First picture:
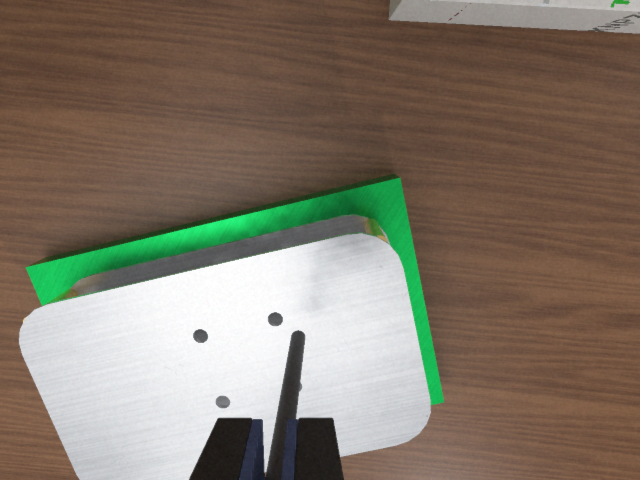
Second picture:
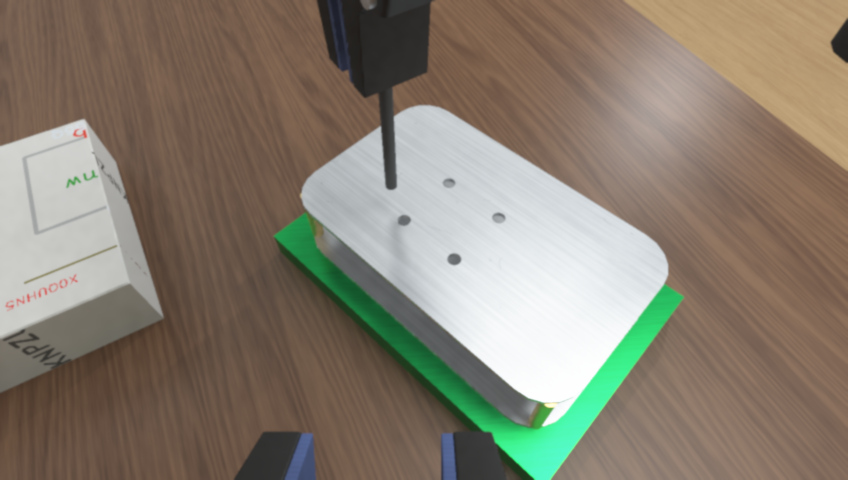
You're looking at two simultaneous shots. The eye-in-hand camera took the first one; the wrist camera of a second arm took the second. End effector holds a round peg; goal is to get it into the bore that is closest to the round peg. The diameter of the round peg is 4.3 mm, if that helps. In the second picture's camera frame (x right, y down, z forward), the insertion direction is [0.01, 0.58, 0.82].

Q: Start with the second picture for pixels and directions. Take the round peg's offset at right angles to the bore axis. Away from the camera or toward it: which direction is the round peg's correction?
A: Toward the camera.

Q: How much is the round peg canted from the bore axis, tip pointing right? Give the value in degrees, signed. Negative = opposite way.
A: -1

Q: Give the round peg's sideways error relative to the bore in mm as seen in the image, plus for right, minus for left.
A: -3.6 mm

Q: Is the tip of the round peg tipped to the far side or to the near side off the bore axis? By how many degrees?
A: Far side, 1°

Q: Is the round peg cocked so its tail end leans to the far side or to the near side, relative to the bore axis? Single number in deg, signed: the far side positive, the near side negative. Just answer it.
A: -1

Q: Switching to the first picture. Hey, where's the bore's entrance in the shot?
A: [275, 319]

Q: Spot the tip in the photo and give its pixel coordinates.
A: [298, 336]

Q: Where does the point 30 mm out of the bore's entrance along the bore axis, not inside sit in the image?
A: [264, 368]

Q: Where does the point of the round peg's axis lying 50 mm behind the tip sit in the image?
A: [279, 460]

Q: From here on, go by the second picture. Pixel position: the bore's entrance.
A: [404, 220]

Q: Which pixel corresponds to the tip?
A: [391, 186]

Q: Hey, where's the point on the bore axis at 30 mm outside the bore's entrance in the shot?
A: [400, 165]

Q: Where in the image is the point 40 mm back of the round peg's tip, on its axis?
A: [385, 99]

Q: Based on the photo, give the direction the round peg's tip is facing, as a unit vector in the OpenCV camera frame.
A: [-0.02, 0.57, 0.82]

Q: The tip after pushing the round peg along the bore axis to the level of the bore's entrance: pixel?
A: [393, 206]

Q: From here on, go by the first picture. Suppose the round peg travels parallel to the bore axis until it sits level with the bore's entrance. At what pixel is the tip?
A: [300, 319]

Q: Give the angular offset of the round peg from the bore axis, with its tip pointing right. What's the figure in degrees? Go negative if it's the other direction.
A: 1

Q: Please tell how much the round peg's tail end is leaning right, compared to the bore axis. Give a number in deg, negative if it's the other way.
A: -1

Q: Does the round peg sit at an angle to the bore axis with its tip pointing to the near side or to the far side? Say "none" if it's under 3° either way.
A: none

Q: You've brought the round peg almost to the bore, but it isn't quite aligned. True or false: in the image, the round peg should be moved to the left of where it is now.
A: True
